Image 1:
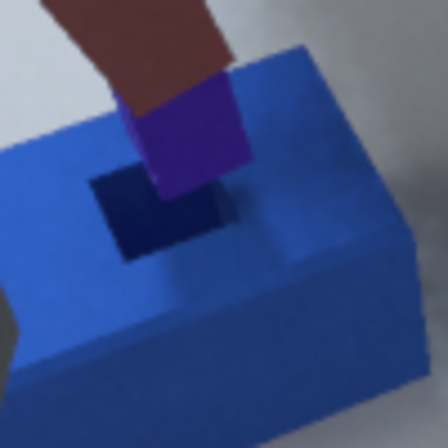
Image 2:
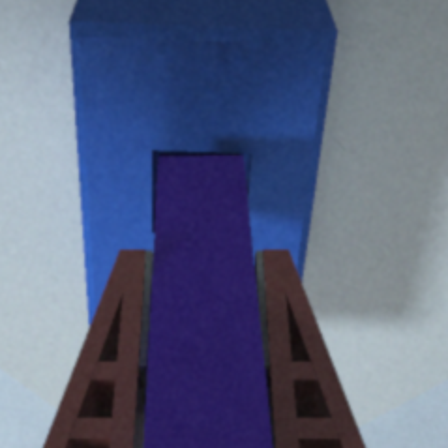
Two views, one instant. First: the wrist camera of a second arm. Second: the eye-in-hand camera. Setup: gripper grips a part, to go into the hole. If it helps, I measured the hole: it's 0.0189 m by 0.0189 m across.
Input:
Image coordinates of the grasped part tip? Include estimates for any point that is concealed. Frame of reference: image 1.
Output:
(191, 149)
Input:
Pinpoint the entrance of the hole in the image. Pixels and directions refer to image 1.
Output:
(163, 200)
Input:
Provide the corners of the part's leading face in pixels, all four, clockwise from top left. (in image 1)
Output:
(128, 136), (217, 98), (255, 162), (164, 202)
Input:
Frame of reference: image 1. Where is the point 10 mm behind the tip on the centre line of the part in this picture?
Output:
(176, 107)
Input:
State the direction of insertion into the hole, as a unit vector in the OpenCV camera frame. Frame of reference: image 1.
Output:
[-0.01, 0.61, 0.79]
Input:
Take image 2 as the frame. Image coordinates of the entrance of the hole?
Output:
(200, 194)
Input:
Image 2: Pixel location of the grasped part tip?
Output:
(201, 190)
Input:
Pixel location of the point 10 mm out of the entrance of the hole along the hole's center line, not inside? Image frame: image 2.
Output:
(200, 222)
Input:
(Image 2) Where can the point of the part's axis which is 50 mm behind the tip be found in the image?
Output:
(205, 400)
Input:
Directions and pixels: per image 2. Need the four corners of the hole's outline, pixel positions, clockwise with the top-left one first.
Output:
(152, 150), (252, 153), (245, 236), (152, 233)
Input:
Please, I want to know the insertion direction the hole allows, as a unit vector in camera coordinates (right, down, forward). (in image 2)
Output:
[0.00, -0.61, 0.79]
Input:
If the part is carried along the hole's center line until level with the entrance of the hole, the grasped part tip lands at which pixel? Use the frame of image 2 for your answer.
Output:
(201, 166)
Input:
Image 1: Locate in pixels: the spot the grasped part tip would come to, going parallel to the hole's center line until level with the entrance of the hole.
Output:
(201, 185)
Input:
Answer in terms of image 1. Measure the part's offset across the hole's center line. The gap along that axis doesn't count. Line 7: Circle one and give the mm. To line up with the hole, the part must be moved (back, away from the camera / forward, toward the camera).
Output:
Forward, toward the camera, 1.0 mm
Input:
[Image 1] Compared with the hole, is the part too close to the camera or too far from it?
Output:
Too far
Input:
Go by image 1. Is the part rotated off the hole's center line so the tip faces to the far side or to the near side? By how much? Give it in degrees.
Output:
far side, 1 deg
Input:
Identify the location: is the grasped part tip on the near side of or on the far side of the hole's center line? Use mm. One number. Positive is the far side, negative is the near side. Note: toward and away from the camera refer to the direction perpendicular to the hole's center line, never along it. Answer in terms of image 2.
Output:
-6.2
